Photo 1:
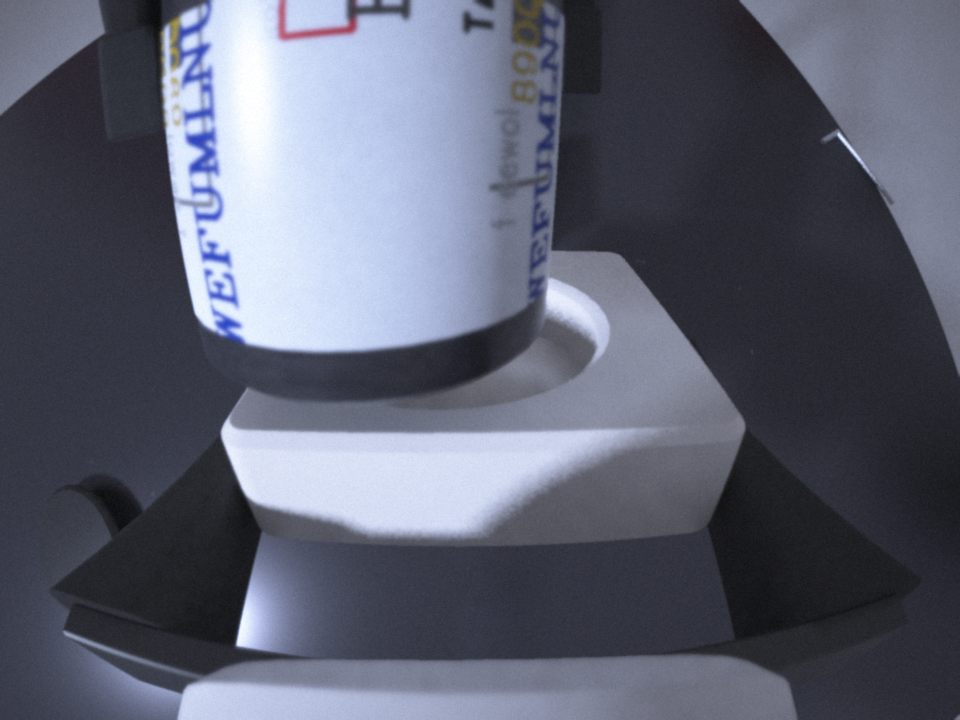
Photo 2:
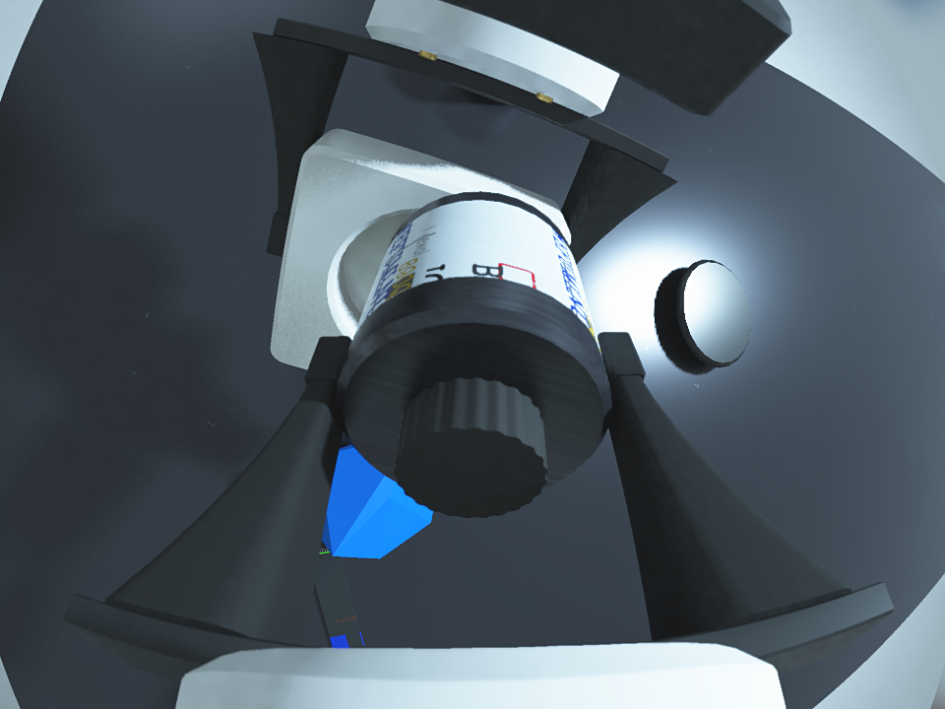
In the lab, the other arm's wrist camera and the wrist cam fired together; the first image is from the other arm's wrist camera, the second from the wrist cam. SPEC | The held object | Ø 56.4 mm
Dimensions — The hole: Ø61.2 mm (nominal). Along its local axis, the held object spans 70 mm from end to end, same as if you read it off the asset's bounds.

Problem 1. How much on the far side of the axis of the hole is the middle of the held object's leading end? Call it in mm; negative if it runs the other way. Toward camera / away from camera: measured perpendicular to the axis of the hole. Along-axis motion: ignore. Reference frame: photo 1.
-17.0
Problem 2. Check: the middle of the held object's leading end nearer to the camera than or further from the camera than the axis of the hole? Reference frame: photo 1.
Nearer
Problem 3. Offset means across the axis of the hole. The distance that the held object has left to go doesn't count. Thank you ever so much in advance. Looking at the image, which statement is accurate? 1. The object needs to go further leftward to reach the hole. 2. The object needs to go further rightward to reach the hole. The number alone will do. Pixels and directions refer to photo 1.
2
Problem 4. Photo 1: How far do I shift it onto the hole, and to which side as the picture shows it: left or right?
14.4 mm to the right
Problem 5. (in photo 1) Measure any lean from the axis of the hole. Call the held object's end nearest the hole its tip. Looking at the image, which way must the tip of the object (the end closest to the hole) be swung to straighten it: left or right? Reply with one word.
right
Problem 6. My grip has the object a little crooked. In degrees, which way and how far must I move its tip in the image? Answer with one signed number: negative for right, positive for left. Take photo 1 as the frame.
-2°
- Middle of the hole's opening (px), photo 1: (450,316)
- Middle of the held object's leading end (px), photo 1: (372,316)
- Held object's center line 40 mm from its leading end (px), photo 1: (362,67)
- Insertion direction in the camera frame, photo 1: [0.01, 0.86, 0.50]
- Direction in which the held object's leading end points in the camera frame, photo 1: [-0.02, 0.87, 0.49]
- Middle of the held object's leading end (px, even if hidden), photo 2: (479,279)
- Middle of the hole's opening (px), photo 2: (424,301)
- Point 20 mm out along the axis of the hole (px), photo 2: (419,338)
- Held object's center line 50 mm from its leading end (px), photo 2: (473,400)
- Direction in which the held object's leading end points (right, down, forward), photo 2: [0.03, -0.63, 0.77]
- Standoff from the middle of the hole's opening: 9.4 mm
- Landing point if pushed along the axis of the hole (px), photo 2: (478,264)
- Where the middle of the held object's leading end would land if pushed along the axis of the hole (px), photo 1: (378,364)
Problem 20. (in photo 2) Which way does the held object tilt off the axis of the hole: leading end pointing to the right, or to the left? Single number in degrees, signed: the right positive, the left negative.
2
